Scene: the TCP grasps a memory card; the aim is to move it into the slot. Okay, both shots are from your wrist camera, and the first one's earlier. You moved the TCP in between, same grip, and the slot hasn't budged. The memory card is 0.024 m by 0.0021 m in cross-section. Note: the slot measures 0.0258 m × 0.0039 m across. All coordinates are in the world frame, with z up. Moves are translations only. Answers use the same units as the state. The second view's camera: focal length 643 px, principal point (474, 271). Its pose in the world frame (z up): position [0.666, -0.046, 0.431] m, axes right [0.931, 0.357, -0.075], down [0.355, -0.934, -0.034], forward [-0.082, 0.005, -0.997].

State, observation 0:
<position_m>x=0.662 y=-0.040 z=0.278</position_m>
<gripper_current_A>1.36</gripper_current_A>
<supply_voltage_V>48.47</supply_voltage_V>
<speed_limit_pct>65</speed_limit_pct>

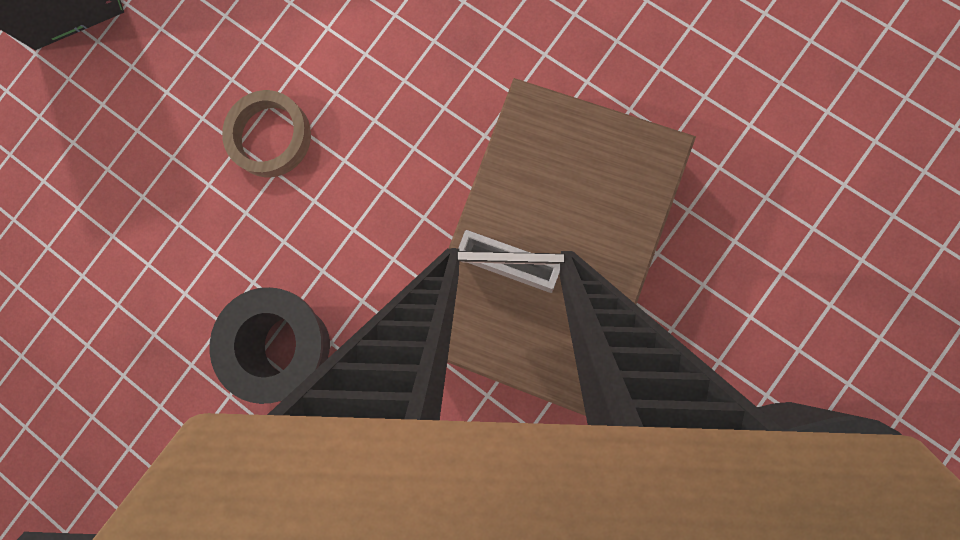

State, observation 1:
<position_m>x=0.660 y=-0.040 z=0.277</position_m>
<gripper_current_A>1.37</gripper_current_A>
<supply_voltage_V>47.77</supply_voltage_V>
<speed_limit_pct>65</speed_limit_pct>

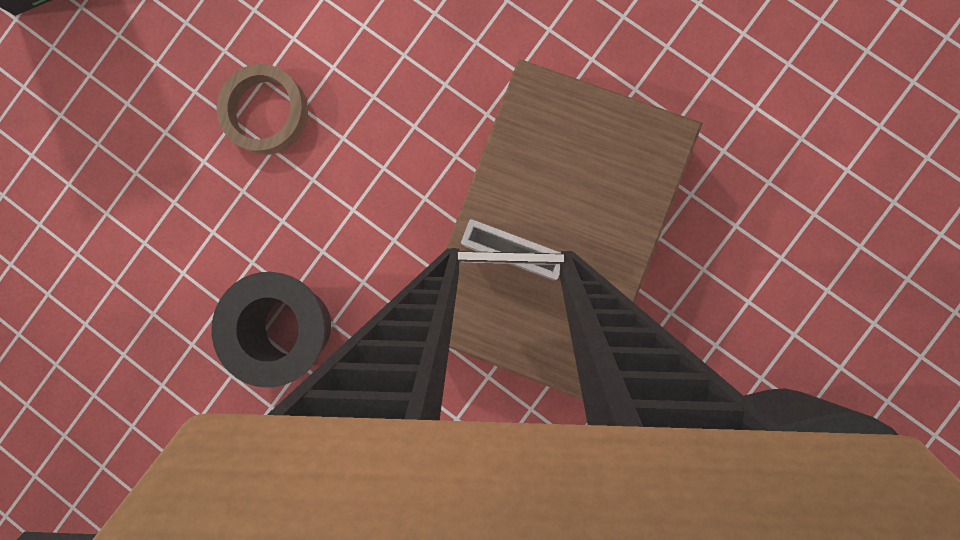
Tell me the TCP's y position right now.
-0.040

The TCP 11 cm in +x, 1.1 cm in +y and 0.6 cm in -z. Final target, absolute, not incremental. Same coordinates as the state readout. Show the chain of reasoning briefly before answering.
Now at x=0.660 y=-0.040 z=0.277
Move by x=0.110 y=0.011 z=-0.006
x: 0.660 + 0.110 = 0.770
y: -0.040 + 0.011 = -0.029
z: 0.277 - 0.006 = 0.271
Final answer: x=0.770 y=-0.029 z=0.271

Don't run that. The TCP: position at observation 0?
x=0.662 y=-0.040 z=0.278

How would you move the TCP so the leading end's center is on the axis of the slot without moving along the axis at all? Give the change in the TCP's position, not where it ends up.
x=0.000 y=0.004 z=0.000

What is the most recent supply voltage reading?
47.77 V
